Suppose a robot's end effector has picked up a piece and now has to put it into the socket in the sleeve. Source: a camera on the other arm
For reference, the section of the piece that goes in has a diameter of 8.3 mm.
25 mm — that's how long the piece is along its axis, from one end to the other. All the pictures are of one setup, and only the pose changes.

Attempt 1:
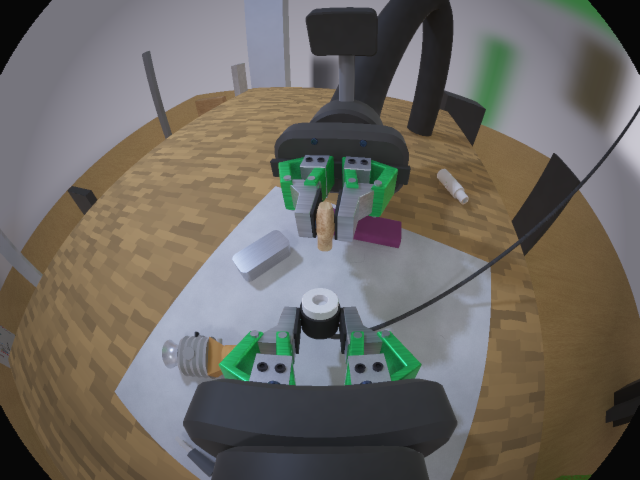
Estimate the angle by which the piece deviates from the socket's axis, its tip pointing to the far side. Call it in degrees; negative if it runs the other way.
-1

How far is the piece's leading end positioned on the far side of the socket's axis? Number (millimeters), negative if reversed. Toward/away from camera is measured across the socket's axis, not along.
+11

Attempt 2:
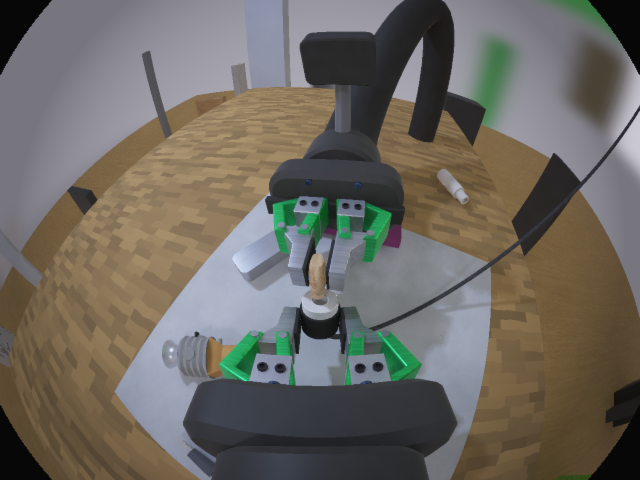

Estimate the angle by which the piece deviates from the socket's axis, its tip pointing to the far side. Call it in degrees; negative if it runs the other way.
0

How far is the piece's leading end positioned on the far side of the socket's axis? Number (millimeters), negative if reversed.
+1

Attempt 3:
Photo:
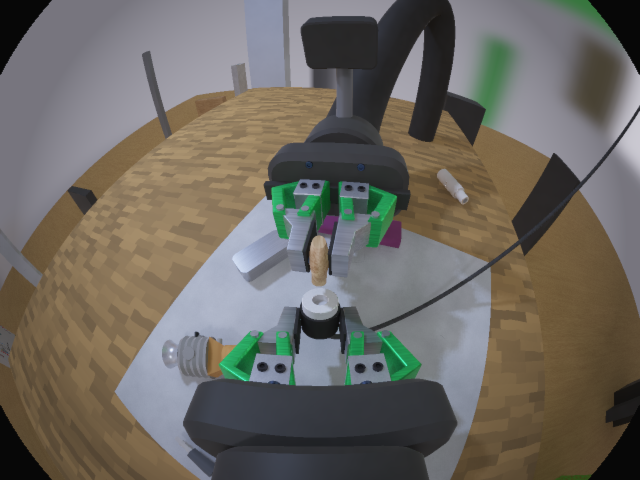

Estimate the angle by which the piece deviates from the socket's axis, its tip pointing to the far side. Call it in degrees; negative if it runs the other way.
0

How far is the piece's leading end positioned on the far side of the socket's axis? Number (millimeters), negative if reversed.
-2

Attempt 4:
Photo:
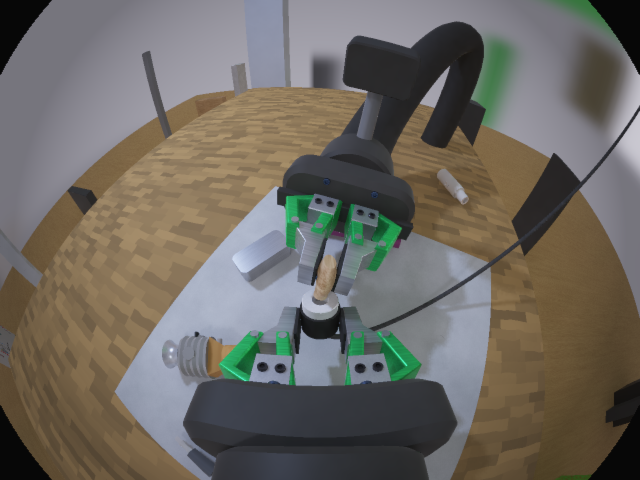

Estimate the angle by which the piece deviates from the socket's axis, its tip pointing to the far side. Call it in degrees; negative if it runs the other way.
0

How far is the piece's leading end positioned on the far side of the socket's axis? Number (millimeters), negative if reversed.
0

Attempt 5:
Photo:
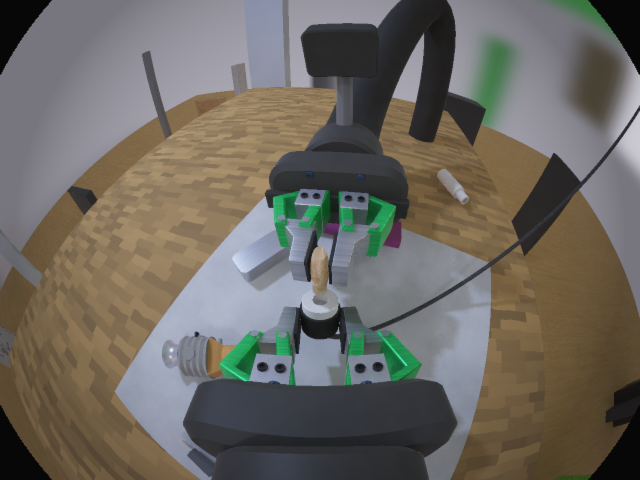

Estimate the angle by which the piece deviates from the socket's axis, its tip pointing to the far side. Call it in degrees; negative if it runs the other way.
0

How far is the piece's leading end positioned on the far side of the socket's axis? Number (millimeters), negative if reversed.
-2

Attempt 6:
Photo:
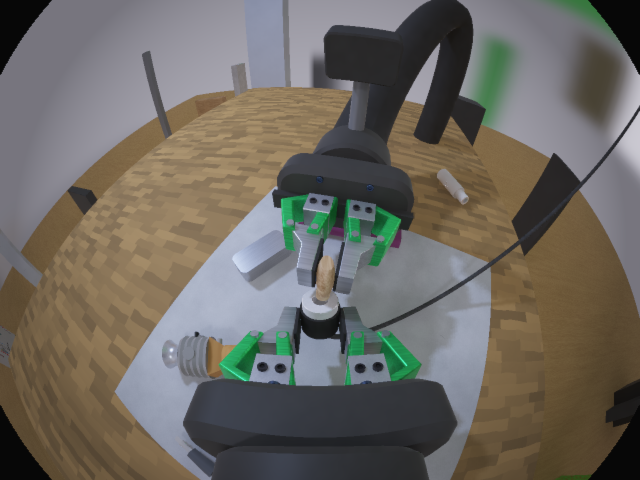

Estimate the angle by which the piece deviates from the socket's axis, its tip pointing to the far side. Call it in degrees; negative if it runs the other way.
+3

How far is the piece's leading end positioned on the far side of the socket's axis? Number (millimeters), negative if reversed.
0
